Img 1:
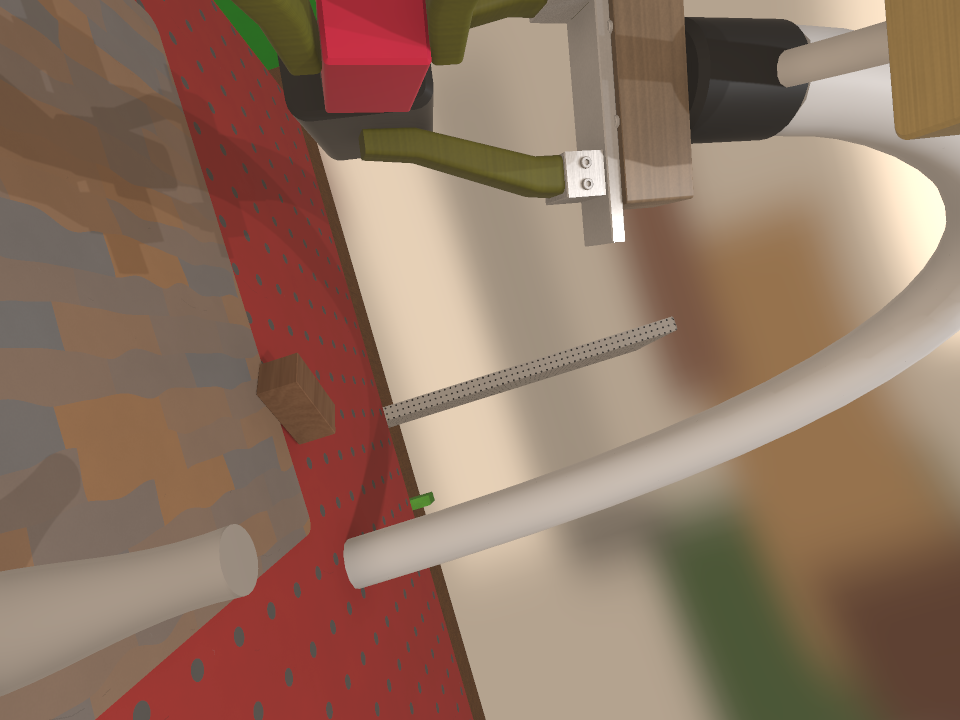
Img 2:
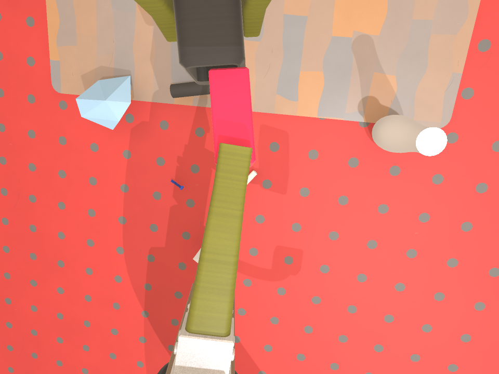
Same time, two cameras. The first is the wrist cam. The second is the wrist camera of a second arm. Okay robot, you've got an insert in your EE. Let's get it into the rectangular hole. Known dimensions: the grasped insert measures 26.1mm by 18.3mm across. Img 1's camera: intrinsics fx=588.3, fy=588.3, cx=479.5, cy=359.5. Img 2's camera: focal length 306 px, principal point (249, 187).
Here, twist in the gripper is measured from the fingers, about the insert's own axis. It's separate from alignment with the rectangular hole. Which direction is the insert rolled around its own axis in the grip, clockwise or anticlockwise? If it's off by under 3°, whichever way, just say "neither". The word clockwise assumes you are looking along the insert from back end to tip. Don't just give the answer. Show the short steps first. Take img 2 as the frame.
Across its tip, its midline runs from (212, 78) to (245, 77)
Square in the fingers, that would run from (212, 78) to (245, 76)
So it's rolled about 1° clockwise
Final answer: neither
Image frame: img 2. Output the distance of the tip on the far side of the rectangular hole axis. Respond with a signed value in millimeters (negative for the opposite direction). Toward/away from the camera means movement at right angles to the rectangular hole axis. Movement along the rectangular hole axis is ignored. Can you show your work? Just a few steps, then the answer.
Img 2: tip at (229, 77), rectangular hole at (215, 73)
Img 1: tip at (365, 82), rectangular hole at (367, 63)
Let g be the gap along the axis, d the offset away from img 2's camera, and s the offset to the right in img 2
s ≈ 6.3 mm
In img 2 it looks 2.2 mm out along the axis: 0.98 g + 0.22 d = 2.2
In img 1 it looks -2.2 mm across the axis (right is positive): -0.98 d - 0.22 s = -2.2
Solving: g = 2.1 mm, d = 0.8 mm
Final answer: 0.8
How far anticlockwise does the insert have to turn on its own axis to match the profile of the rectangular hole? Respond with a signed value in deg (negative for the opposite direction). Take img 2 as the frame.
3
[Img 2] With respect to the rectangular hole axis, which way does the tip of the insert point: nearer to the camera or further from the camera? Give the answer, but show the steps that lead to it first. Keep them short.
If it were straight, the insert would be seen about 78° from end-on
It's seen about 69° from end-on
Its back end leans 78 - 69 = 9° nearer to the camera, so its tip points further from the camera
Final answer: Further
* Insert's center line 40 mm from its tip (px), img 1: (374, 28)
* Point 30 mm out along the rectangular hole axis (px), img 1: (354, 22)
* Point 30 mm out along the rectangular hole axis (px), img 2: (220, 136)
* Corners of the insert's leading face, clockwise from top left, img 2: (210, 68), (246, 66), (244, 85), (214, 87)
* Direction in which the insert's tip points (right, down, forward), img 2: [-0.07, -1.00, 0.02]
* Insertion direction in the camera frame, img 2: [-0.07, -0.99, -0.14]
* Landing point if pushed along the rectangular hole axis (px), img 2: (228, 73)
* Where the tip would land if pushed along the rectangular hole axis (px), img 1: (366, 84)
